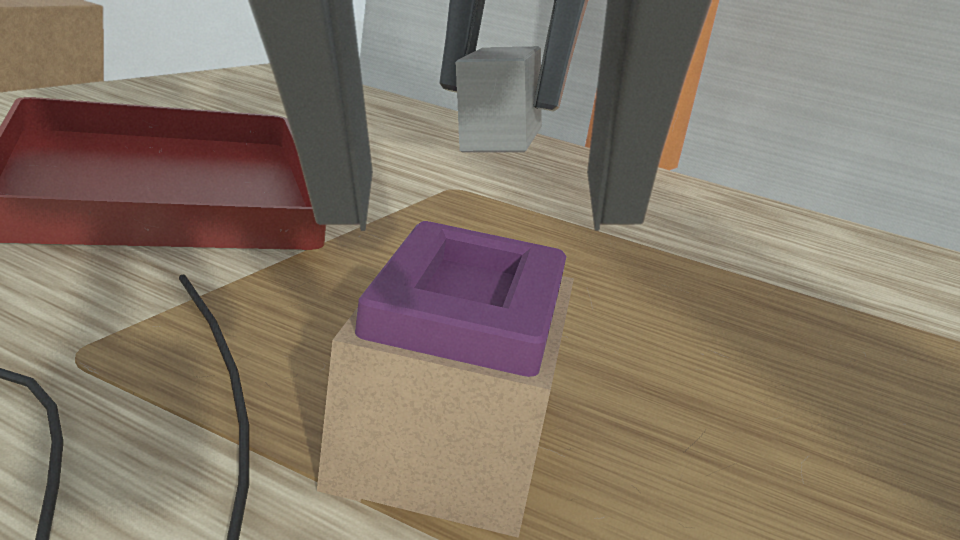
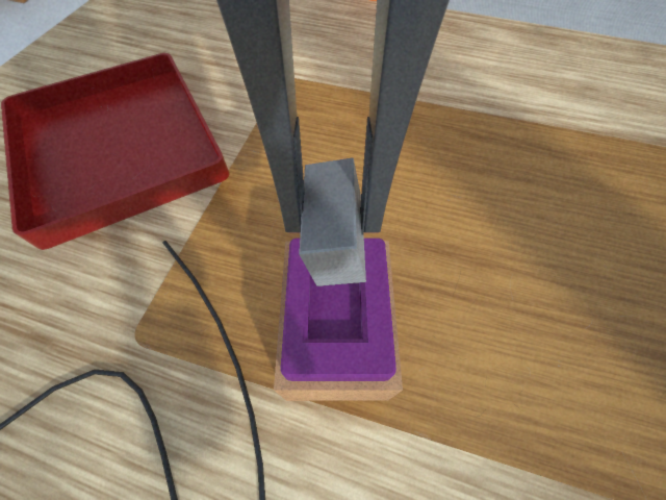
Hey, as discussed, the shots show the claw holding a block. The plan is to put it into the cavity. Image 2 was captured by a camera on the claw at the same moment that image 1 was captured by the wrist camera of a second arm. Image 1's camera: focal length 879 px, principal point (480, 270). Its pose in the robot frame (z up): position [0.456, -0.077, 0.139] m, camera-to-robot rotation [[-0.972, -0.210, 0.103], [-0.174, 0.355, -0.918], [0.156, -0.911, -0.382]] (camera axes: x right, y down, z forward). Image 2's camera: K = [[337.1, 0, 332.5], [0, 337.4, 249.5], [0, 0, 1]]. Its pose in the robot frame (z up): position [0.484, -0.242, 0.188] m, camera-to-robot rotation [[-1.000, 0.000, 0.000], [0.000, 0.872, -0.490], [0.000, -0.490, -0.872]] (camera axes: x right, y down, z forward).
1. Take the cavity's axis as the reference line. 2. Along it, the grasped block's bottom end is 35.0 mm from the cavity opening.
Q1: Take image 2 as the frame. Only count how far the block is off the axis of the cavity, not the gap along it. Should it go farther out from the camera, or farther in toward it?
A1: Farther in toward the camera, 5.2 mm.
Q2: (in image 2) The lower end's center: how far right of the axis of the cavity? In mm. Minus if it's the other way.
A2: 1.9
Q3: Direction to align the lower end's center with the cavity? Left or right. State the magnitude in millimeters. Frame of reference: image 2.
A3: left, 1.9 mm
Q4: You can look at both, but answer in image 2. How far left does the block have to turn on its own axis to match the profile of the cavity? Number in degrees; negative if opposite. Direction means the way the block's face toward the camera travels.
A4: 0
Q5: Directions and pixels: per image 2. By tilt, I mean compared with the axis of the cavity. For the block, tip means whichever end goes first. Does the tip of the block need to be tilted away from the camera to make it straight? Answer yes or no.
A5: yes
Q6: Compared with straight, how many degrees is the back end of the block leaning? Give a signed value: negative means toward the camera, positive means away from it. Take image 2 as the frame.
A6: +2°
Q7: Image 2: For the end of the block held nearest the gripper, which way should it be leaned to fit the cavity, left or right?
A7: right
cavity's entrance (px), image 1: (472, 265)
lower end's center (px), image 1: (503, 139)
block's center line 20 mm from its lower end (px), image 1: (501, 63)
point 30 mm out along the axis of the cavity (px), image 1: (489, 161)
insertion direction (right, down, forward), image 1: [-0.16, 0.91, 0.38]
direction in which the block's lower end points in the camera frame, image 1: [0.04, 0.95, 0.32]
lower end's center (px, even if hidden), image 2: (341, 240)
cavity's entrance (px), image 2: (335, 290)
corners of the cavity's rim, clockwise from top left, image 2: (310, 249), (359, 249), (363, 337), (307, 337)
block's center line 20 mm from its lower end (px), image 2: (329, 206)
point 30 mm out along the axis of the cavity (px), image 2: (335, 259)
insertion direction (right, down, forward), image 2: [0.00, 0.49, 0.87]
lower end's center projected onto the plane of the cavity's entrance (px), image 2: (339, 280)
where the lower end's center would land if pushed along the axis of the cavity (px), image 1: (482, 260)
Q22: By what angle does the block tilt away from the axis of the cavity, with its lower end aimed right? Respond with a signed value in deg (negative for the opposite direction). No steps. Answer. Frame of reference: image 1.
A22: 11
